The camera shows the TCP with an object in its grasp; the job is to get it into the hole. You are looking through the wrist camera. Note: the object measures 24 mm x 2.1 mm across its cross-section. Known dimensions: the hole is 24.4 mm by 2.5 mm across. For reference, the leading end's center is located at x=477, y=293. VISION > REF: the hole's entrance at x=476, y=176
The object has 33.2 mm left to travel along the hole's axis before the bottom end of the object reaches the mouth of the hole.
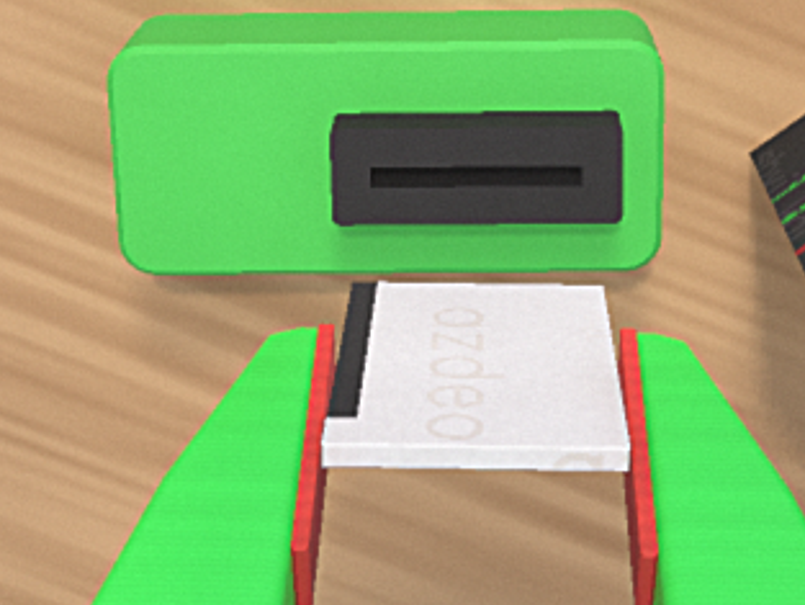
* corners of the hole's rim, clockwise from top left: x=370, y=167, x=583, y=165, x=583, y=186, x=370, y=188
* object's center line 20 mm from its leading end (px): x=476, y=388
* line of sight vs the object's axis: 23°
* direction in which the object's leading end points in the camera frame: [0.02, -0.27, 0.96]
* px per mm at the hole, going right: 8.7
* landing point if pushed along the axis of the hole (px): x=478, y=177
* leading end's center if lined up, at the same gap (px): x=475, y=292
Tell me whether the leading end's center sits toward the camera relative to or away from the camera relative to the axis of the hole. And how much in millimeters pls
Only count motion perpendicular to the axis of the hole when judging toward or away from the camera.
0.0 mm
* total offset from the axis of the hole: 0.2 mm
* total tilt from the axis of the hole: 0°
